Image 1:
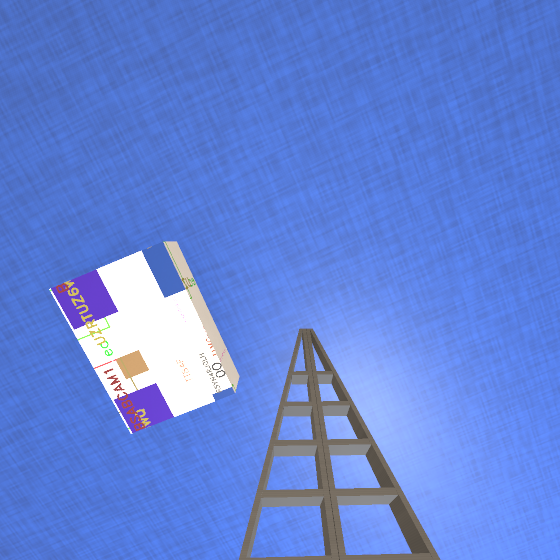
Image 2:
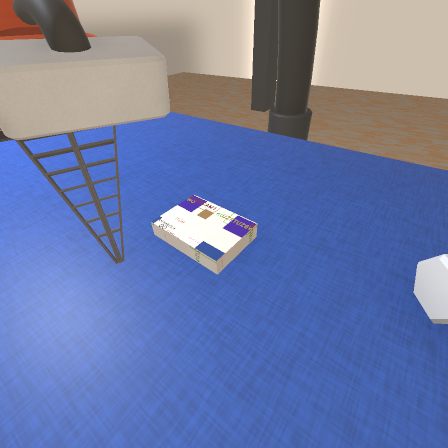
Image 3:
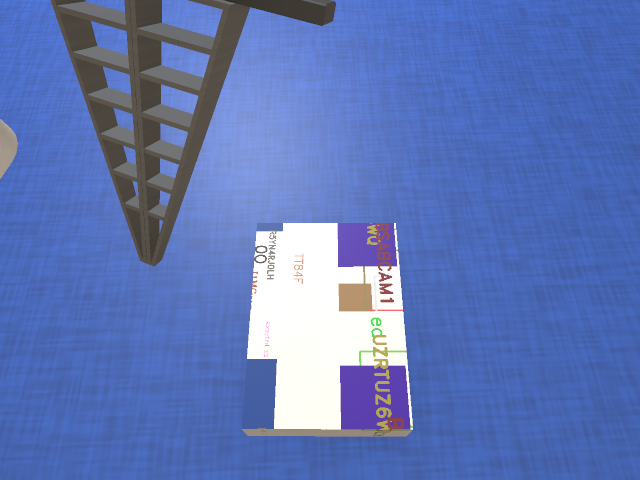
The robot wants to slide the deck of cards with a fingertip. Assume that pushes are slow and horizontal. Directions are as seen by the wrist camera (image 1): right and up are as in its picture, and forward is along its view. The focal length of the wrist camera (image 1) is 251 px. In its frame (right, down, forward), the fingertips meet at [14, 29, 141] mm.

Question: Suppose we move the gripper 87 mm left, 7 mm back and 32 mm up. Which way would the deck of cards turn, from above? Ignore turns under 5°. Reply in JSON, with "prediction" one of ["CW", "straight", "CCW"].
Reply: {"prediction": "CCW"}

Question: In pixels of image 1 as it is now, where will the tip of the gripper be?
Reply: [142, 275]

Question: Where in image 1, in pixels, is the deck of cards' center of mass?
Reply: [153, 337]

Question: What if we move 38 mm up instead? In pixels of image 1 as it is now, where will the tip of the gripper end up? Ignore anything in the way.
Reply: [305, 263]

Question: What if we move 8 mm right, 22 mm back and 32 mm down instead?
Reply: [327, 408]

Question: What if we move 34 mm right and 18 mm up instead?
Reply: [365, 300]
